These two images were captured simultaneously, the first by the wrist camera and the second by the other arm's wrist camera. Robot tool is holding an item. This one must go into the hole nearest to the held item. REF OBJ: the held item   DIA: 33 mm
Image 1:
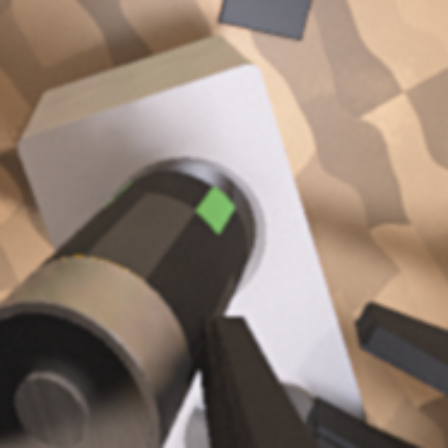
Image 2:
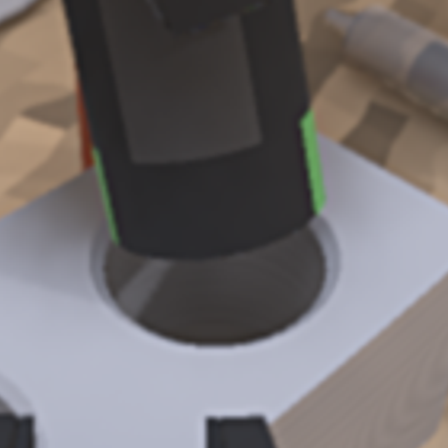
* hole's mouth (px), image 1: (183, 236)
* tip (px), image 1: (175, 240)
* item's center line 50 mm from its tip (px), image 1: (84, 365)
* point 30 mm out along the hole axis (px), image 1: (197, 300)
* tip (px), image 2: (218, 213)
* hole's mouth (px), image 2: (215, 254)
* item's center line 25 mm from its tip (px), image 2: (189, 56)
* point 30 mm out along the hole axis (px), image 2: (216, 95)
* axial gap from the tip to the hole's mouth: 5.9 mm
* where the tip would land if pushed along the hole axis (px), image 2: (218, 241)
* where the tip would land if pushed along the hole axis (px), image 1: (174, 229)

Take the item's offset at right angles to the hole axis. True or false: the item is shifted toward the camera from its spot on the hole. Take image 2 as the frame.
False

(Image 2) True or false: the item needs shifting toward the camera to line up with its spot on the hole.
True

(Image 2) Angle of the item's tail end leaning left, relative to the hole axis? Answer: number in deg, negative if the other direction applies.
+10.2

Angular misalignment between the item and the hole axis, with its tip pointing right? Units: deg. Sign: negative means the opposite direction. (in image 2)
+10.2

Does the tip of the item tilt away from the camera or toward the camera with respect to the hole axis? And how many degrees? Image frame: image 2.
toward, 18.9°

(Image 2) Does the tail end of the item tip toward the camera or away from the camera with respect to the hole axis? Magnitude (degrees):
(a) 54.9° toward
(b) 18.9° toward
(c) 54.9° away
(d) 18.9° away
d

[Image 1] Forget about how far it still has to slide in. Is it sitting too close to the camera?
Yes

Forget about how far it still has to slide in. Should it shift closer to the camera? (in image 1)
No

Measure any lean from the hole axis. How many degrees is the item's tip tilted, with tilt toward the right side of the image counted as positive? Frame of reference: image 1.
21.1°

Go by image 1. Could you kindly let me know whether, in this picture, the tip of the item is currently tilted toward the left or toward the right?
The tip is tilted toward the right.
